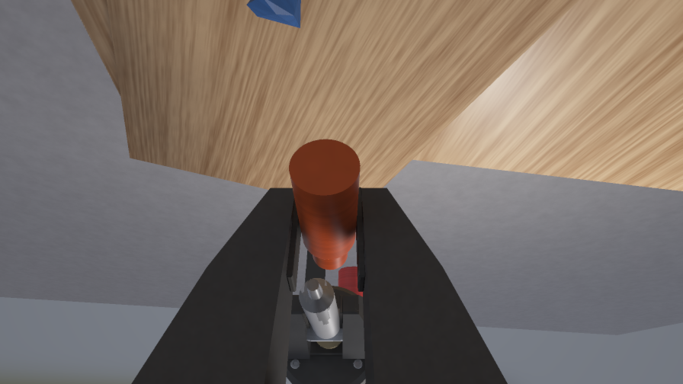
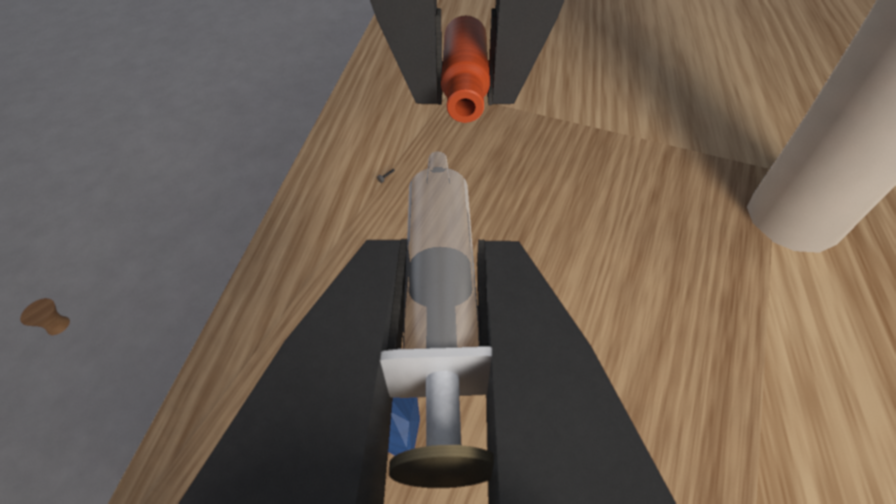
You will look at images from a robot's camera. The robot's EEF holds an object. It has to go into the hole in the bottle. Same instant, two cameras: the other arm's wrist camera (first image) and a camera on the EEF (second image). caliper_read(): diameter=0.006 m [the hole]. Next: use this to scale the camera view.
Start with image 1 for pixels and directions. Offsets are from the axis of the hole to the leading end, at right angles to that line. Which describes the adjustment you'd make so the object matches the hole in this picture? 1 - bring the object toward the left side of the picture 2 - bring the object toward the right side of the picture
2
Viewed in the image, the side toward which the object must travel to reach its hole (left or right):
Right
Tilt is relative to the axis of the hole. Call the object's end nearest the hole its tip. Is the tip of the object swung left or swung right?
It's swung left.
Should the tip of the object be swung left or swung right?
It should be swung right.
